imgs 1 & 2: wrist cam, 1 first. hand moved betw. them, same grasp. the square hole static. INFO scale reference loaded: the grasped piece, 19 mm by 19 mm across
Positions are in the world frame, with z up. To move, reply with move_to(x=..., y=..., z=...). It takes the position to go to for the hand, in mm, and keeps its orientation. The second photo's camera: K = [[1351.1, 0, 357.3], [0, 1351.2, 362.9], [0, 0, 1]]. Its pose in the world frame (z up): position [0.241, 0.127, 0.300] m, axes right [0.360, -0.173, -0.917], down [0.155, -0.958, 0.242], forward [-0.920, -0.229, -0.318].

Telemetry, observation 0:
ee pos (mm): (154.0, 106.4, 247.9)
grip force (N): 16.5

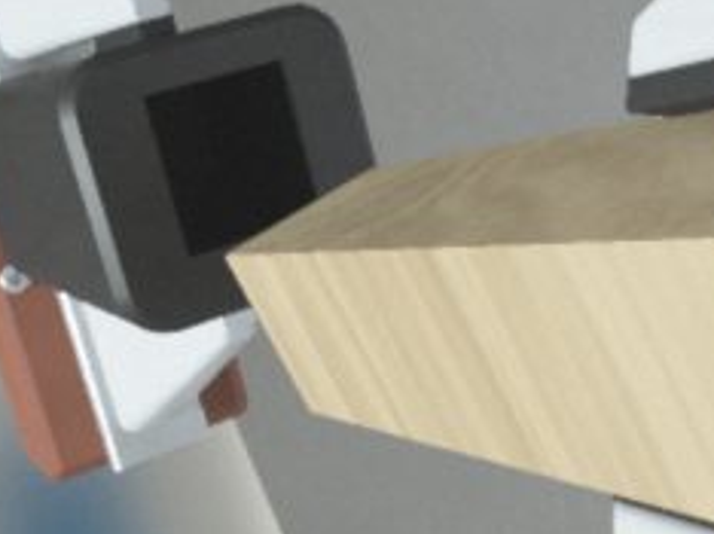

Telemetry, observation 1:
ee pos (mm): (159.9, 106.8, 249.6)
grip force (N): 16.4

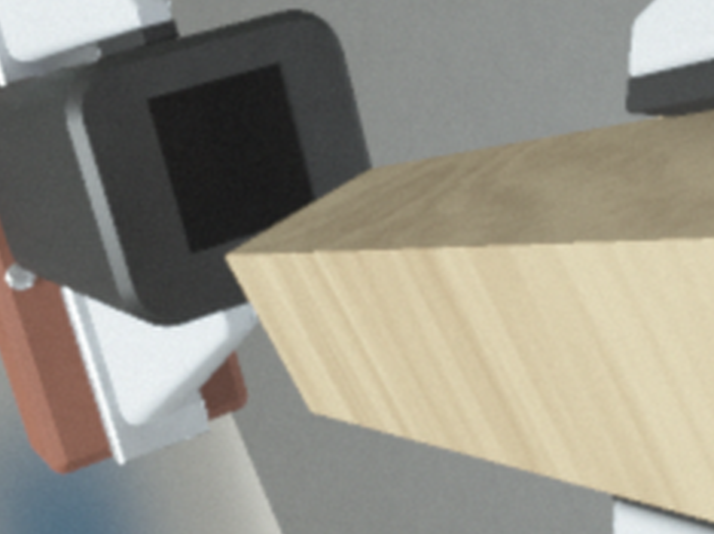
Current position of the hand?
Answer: (159.9, 106.8, 249.6)
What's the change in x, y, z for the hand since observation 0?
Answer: (5.9, 0.4, 1.7)
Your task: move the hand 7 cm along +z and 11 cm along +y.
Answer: move_to(x=159.9, y=216.8, z=319.6)
